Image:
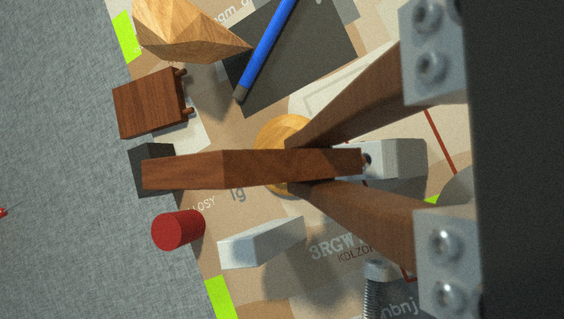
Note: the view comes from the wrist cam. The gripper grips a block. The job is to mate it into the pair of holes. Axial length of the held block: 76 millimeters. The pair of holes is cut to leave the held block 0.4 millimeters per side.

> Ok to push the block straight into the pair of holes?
Yes. It's lined up and straight, so slide it straight in.

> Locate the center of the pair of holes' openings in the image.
(333, 162)

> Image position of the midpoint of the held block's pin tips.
(329, 163)

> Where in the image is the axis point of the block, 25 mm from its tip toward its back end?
(291, 165)

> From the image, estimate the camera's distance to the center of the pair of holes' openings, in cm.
16.7 cm

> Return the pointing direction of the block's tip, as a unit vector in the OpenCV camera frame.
[0.69, -0.03, 0.72]

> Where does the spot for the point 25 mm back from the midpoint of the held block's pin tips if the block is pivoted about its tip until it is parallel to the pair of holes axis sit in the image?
(291, 165)

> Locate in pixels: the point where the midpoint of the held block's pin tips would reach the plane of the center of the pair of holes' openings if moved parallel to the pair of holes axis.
(333, 162)
